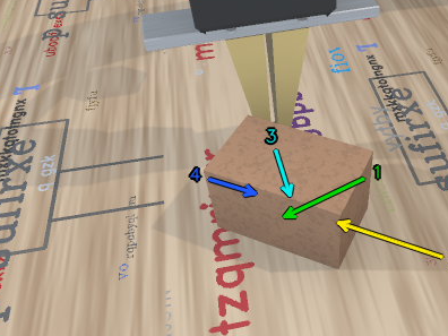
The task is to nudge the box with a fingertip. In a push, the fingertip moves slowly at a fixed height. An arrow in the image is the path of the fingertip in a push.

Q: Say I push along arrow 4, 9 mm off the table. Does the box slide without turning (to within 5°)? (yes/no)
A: yes
